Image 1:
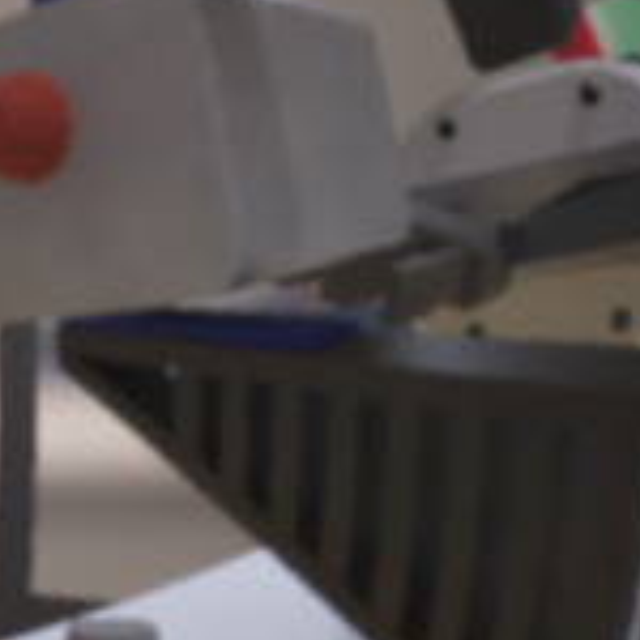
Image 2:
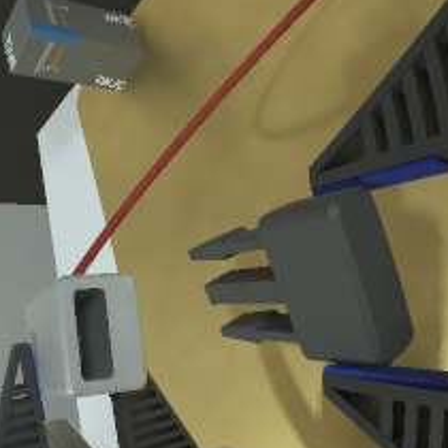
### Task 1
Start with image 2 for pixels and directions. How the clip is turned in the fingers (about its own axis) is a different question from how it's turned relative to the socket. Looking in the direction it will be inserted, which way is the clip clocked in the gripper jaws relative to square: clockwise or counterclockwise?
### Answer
Counterclockwise
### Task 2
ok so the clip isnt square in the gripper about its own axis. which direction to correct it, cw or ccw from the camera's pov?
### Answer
cw
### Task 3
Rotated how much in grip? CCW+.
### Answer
+22°
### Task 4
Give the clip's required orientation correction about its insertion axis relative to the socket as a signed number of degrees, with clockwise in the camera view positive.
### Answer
22°
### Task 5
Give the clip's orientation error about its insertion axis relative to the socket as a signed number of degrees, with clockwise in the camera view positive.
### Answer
-22°
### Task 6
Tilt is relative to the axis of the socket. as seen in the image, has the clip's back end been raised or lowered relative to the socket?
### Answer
it's been lowered.
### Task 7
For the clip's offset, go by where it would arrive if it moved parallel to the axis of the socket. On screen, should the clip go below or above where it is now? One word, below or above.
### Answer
below
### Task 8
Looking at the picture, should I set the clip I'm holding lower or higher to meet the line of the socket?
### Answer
lower
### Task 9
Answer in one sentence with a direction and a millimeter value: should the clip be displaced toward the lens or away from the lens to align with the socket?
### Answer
It should be displaced 18.6 mm toward the lens.
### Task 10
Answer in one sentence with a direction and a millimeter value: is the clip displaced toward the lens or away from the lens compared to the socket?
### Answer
It is displaced 18.6 mm away from the lens.
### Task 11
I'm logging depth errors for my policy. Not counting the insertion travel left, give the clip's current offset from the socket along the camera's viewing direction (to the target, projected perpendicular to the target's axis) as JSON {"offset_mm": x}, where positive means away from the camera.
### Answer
{"offset_mm": 18.6}
